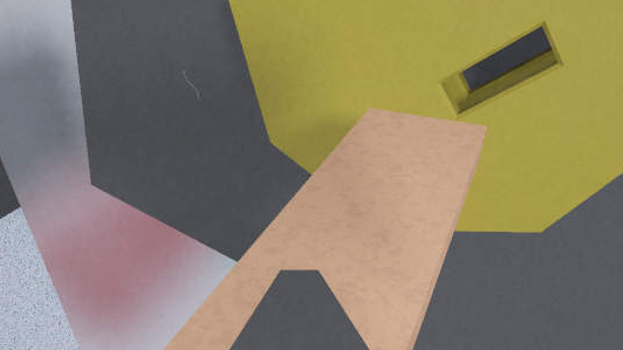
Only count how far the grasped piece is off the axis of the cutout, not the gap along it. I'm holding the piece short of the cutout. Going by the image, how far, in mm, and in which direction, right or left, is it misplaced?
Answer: 8.0 mm, left
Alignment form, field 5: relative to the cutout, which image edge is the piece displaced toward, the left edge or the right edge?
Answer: Left edge
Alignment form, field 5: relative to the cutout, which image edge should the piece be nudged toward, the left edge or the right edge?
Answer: Right edge
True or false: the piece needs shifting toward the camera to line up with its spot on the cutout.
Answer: True
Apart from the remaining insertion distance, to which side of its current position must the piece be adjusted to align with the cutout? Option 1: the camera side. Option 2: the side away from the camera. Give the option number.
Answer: 1
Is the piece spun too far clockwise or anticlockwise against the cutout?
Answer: clockwise
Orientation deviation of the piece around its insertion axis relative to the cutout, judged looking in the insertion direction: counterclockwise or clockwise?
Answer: clockwise
